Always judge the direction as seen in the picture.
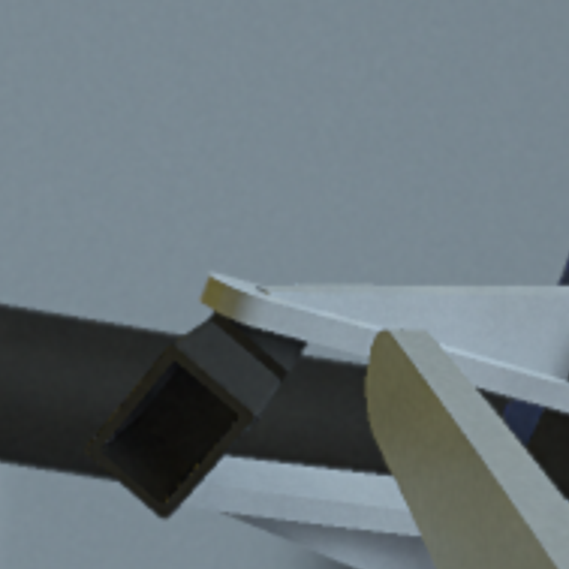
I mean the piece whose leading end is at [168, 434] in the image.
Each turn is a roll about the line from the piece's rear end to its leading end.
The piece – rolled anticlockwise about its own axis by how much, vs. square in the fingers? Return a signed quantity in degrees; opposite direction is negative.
-18
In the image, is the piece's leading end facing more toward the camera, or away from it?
toward
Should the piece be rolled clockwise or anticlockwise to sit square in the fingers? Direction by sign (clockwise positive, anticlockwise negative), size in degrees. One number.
-18
